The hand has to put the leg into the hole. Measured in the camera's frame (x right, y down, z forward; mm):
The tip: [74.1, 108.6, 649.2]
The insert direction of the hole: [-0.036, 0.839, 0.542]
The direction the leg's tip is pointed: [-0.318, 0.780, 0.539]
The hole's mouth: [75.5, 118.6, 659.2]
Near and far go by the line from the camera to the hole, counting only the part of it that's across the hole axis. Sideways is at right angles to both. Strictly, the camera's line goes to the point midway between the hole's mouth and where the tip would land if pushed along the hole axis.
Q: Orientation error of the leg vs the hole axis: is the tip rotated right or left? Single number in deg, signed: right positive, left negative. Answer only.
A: -16

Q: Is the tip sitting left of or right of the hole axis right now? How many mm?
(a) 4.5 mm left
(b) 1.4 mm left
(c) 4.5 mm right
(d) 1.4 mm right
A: b

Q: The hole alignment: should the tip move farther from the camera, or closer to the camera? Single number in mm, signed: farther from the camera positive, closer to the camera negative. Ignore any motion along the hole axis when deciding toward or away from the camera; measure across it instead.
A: 3.3
